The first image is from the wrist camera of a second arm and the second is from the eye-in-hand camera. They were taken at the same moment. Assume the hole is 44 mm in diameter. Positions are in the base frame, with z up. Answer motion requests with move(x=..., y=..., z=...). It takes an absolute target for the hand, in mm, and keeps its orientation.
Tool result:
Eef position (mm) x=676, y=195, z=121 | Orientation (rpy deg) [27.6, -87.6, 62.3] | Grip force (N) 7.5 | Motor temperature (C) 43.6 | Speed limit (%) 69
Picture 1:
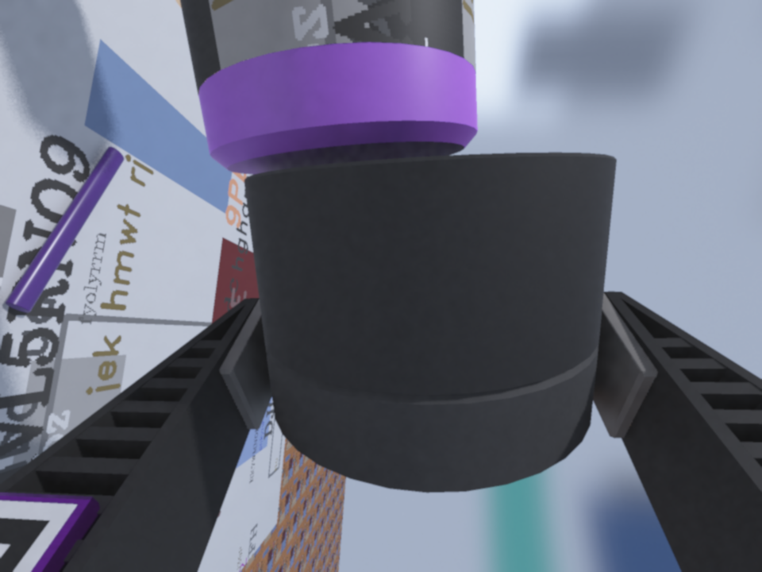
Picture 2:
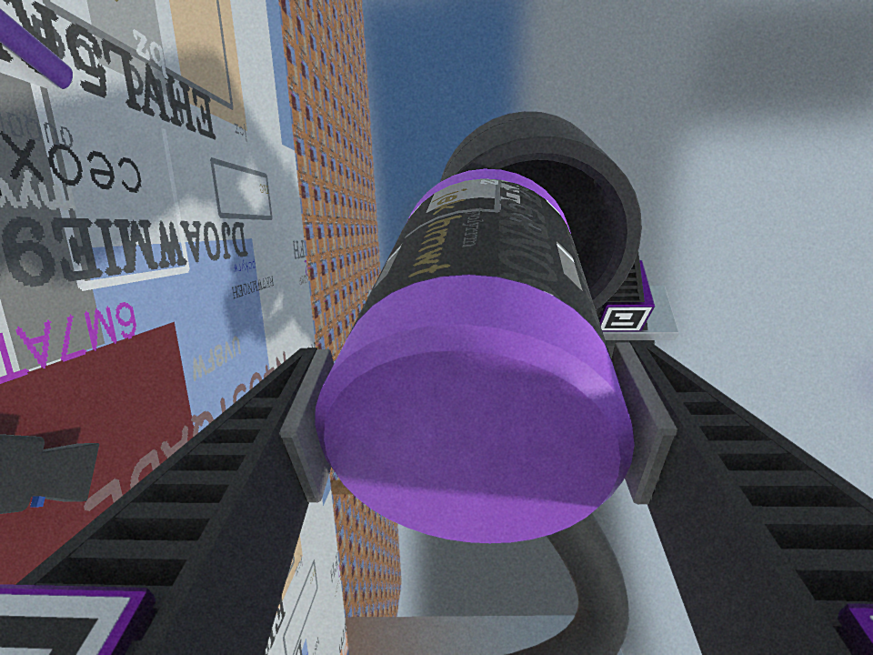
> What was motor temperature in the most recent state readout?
43.6 C

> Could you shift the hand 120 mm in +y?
move(x=676, y=315, z=121)
